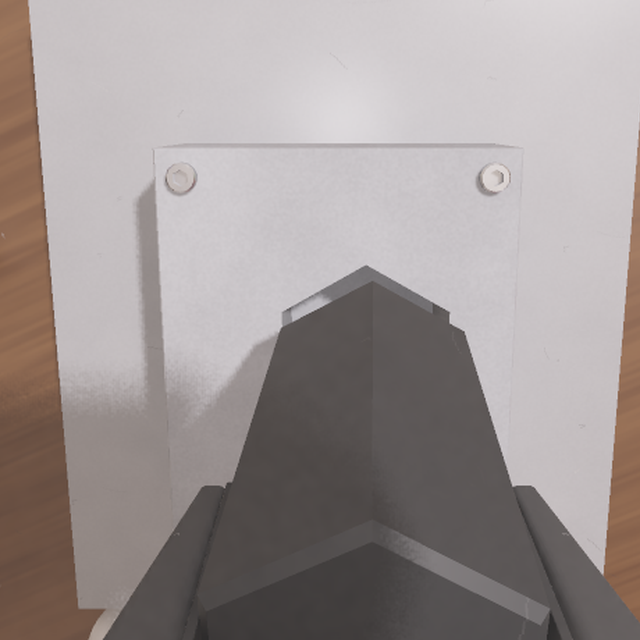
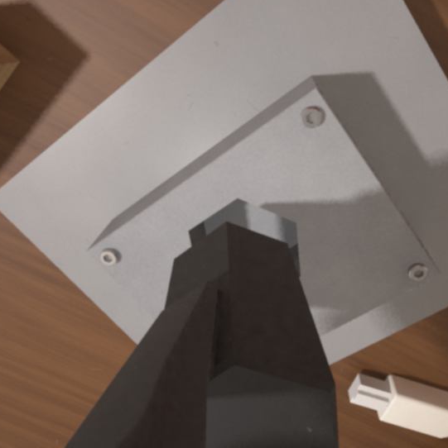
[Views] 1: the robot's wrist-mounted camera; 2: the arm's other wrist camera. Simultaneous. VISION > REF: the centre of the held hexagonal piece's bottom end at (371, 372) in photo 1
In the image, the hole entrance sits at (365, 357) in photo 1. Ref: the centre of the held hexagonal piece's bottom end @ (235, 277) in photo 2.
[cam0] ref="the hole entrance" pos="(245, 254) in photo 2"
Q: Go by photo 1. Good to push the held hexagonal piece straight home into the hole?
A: No. Tilt the held hexagonal piece's tail end 4 deg right and 8 deg closer to the camera, pivoting on its leading end. Move the held hexagonal piece 0.8 mm left and 2.0 mm farther from the camera. Then push it straight in.
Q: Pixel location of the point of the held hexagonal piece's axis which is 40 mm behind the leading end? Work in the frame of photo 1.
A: (370, 562)
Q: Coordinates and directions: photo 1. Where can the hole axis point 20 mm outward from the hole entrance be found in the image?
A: (370, 405)
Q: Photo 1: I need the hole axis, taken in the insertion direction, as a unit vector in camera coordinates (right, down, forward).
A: [0.00, -0.16, 0.99]
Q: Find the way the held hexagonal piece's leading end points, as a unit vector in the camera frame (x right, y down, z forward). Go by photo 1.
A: [0.05, -0.30, 0.95]
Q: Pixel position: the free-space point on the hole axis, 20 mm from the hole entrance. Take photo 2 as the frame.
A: (239, 292)
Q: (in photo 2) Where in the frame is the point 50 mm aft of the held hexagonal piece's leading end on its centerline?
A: (246, 425)
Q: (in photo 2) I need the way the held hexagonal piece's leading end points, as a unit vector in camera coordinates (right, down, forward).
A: [-0.08, -0.36, 0.93]
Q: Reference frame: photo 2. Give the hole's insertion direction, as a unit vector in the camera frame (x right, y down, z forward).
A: [0.06, -0.40, 0.92]
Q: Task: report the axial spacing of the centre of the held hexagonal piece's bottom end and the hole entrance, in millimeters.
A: 11.8 mm
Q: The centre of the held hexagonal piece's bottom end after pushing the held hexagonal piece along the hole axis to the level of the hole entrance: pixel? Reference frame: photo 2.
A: (238, 256)
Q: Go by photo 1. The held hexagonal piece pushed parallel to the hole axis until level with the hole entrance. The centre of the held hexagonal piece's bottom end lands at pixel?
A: (368, 347)
